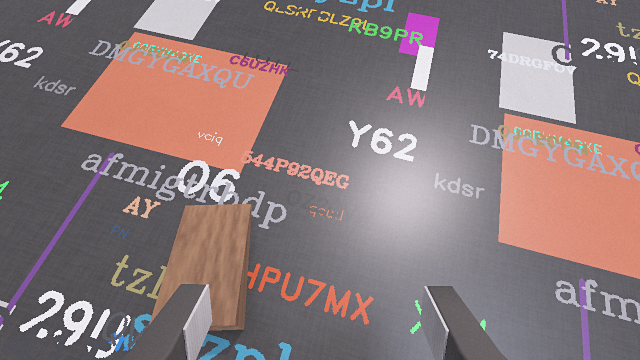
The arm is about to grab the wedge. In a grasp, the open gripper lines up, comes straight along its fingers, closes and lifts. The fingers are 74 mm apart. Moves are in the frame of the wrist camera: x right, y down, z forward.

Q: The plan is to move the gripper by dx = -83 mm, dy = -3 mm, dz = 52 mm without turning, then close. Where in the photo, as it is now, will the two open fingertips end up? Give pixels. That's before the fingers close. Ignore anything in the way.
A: (76, 260) and (224, 261)

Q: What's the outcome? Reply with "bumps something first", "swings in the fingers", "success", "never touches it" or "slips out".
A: bumps something first

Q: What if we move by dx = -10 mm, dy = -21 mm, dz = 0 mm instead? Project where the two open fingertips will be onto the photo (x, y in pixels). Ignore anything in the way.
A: (182, 242) and (393, 244)

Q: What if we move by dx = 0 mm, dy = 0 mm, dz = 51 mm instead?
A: (242, 266) and (392, 267)

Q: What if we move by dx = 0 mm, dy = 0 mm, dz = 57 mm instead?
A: (245, 264) and (389, 265)
